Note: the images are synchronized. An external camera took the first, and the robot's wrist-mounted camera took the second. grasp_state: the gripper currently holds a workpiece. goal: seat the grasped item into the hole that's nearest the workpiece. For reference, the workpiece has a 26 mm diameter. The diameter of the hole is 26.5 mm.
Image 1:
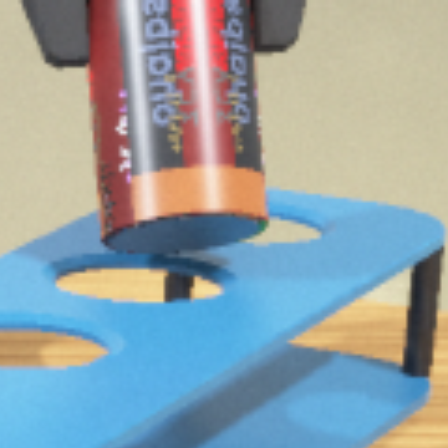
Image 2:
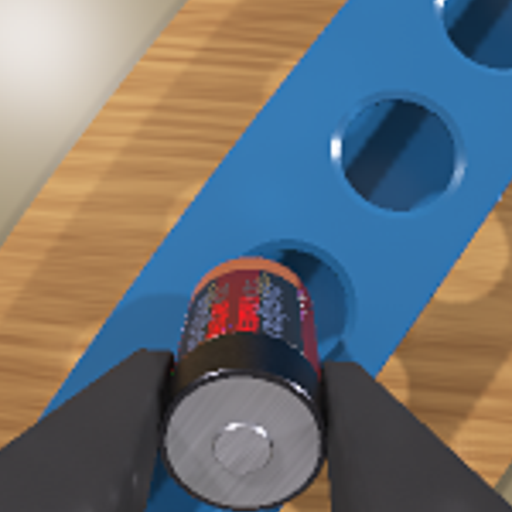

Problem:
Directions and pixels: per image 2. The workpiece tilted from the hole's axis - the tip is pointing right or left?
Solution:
Left

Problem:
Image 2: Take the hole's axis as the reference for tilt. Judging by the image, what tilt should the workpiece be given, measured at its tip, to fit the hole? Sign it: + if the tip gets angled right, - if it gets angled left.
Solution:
2°

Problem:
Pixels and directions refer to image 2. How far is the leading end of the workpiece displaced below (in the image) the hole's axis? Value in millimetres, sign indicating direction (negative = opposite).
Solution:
1.9

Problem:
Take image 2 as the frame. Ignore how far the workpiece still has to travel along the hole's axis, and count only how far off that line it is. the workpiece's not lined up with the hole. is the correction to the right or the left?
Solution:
to the right

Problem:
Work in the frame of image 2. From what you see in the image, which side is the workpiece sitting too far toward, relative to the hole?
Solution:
The left

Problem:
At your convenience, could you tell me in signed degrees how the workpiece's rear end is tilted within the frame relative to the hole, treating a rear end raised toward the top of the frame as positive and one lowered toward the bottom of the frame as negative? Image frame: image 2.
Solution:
-28°

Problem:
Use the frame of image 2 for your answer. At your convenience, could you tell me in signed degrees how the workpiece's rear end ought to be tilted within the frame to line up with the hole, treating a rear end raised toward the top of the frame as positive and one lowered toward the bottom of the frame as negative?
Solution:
+28°

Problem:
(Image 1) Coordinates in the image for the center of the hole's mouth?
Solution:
(139, 276)

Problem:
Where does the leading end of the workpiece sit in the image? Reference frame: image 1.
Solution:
(184, 235)

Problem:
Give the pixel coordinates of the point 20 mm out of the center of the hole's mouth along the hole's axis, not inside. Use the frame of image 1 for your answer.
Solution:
(147, 148)

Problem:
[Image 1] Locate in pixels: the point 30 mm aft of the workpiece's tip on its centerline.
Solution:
(169, 45)

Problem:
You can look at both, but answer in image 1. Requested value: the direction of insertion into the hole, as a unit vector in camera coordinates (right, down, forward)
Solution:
[-0.02, 0.91, 0.42]

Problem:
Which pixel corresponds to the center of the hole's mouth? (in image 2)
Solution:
(286, 308)

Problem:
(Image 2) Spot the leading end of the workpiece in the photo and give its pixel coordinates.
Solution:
(251, 315)

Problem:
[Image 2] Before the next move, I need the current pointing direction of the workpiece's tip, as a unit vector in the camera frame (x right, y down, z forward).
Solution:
[-0.01, -0.42, 0.91]

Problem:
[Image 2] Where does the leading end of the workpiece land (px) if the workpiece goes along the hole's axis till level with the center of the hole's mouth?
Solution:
(252, 317)

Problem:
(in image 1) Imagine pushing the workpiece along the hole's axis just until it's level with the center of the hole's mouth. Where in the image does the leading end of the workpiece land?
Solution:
(182, 272)

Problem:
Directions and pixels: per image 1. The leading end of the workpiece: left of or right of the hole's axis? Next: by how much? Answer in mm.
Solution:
Right, 6.7 mm

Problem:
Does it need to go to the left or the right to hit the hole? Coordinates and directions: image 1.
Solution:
left
